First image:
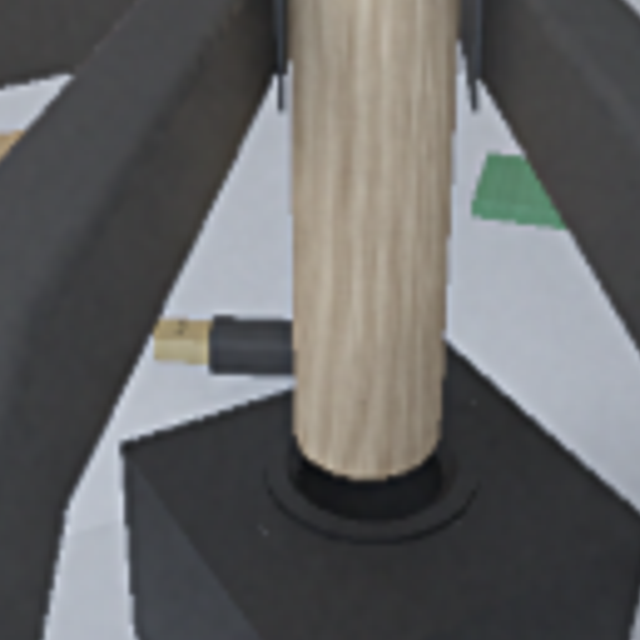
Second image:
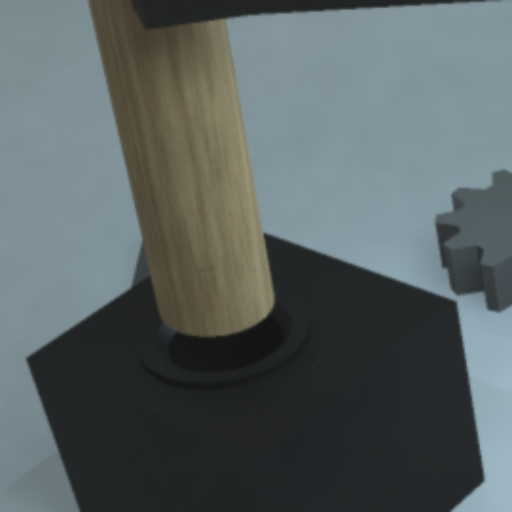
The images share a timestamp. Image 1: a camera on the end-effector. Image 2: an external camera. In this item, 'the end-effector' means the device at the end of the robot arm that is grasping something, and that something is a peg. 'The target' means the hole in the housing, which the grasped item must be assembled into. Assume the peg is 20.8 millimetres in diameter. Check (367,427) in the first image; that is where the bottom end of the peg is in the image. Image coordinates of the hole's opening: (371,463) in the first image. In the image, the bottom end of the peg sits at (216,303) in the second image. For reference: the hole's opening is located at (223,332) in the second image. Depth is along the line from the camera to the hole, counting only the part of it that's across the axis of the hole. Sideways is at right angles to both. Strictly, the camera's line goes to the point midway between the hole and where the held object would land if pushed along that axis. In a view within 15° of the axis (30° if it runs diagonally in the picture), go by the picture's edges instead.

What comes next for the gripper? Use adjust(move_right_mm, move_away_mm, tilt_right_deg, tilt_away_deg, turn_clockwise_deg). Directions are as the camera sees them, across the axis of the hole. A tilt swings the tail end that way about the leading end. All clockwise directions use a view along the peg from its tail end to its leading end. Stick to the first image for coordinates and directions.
adjust(0.9, 0.1, 2, 3, 0)
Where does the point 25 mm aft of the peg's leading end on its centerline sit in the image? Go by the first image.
(370,294)
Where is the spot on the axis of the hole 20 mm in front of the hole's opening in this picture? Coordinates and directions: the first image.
(378,358)
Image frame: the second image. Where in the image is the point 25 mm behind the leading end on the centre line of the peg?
(193,186)
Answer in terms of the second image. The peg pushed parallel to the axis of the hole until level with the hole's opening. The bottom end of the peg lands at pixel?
(225,334)
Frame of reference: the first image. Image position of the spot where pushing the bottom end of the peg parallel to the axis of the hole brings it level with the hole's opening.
(365,463)
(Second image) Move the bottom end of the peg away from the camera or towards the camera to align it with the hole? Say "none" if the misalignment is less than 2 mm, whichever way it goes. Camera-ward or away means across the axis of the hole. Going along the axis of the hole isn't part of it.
none
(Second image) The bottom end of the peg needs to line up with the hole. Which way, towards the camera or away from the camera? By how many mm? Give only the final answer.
0.9 mm away
